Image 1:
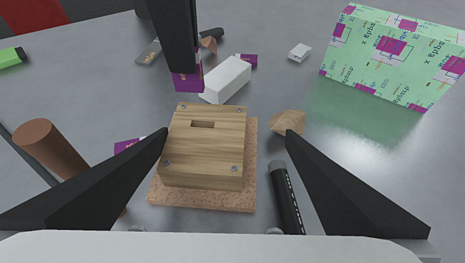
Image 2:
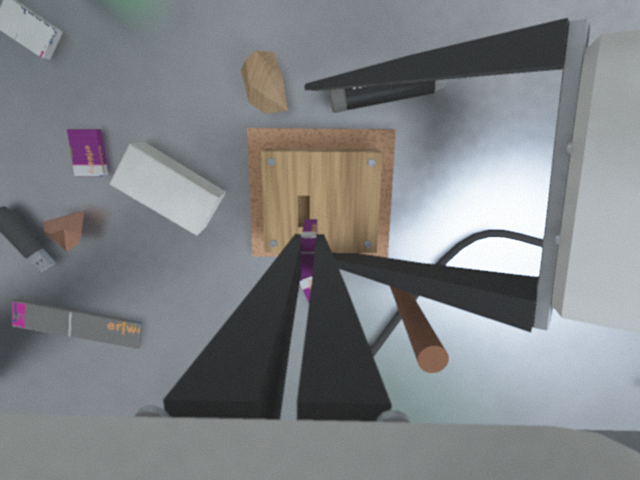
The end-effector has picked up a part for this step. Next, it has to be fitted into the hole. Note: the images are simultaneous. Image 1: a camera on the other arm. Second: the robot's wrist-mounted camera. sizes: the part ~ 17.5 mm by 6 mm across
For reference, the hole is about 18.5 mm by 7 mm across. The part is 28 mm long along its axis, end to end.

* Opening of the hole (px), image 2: (303, 211)
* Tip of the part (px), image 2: (311, 236)
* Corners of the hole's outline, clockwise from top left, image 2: (297, 195), (309, 195), (309, 227), (297, 227)
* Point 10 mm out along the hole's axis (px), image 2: (302, 215)

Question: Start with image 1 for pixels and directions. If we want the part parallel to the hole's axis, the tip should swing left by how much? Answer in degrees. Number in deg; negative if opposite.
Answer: 0

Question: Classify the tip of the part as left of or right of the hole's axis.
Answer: Left

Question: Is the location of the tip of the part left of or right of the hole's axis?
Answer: Left
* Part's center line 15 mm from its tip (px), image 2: (309, 246)
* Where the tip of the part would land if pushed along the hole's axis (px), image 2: (312, 217)
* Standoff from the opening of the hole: 38.9 mm

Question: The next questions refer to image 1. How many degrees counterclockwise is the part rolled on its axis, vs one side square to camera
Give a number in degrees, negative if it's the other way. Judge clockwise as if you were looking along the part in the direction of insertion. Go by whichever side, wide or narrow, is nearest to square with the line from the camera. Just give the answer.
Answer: -18
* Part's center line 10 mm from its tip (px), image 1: (188, 76)
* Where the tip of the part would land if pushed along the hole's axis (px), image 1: (197, 128)

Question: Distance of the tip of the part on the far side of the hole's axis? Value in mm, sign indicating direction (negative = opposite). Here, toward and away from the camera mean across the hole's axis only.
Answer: -3.9

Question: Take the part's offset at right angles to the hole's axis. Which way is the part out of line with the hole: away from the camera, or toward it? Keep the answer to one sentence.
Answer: It is out of line toward the camera.

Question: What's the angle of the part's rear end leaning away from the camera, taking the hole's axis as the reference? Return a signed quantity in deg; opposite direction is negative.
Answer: 1

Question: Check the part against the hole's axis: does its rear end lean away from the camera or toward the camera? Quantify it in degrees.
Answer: 1 degree away
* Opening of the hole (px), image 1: (202, 124)
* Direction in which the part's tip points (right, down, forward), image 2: [0.02, -0.30, 0.95]
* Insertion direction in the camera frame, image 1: [-0.01, 0.63, 0.78]
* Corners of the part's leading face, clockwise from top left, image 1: (178, 86), (205, 87), (203, 93), (175, 92)
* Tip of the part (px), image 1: (190, 89)
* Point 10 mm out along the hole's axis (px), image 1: (201, 115)

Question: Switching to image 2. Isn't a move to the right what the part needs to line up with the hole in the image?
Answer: No

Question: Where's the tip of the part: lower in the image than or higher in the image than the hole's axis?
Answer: Lower

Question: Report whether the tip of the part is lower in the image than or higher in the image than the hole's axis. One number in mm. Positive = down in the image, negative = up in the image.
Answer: 3.3
